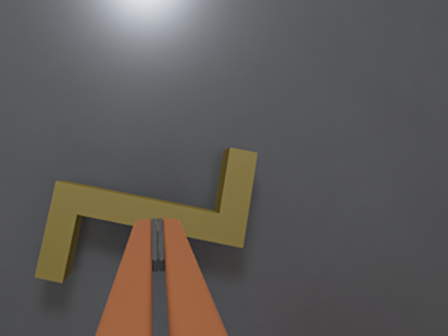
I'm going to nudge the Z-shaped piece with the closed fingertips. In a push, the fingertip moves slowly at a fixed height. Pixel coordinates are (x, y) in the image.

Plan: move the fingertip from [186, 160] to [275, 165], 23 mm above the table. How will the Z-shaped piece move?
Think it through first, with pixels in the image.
In the image, it goes mostly right.
The center of mass is at [148, 212].
The push's line passes above the center of mass.
Pushing right, above the center of mass, turns it clockwise.
Answer: It slides, and turns clockwise by about 15° (seen from above).
